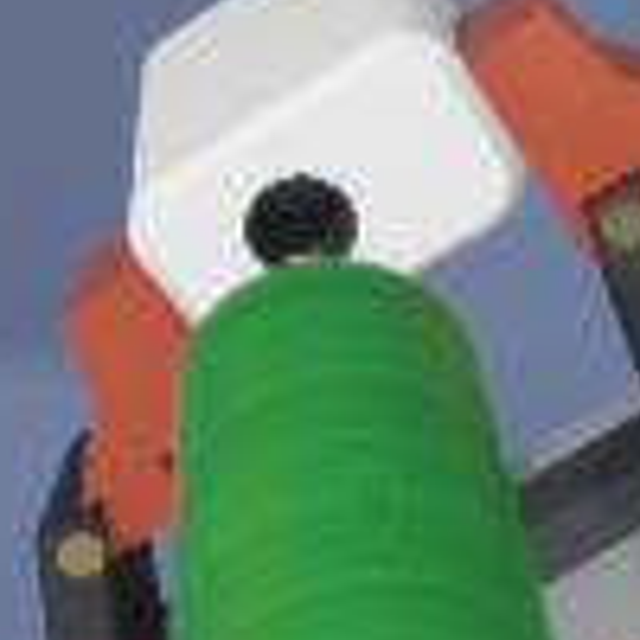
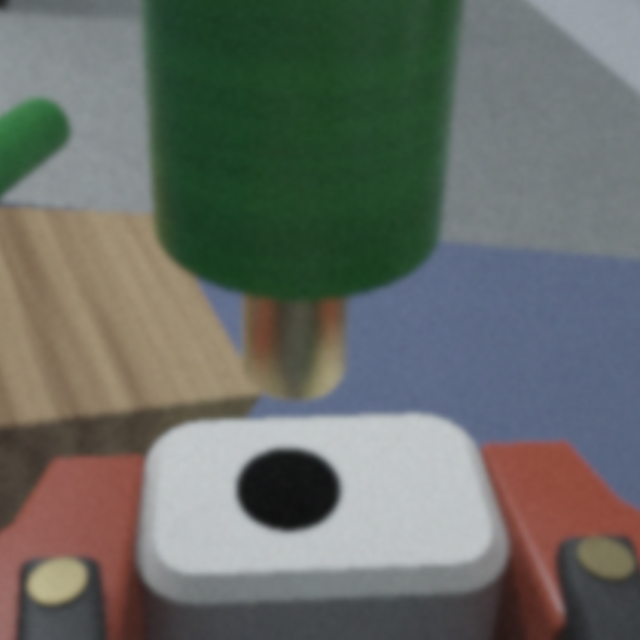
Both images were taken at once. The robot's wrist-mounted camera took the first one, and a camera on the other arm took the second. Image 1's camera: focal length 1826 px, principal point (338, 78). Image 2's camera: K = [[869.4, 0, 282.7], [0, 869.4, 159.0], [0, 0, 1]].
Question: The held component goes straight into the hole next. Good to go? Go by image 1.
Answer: Yes. It's lined up and straight, so guide it straight in.
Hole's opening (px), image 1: (301, 227)
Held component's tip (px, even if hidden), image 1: (314, 302)
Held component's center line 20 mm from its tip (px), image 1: (330, 421)
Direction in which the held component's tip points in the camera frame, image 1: [-0.07, -0.33, 0.94]
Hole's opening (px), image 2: (288, 487)
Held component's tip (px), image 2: (294, 366)
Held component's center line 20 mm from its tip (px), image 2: (298, 175)
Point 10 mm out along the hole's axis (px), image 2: (289, 412)
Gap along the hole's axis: 15.7 mm
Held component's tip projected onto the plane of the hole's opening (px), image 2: (292, 487)
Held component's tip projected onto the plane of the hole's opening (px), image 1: (305, 226)
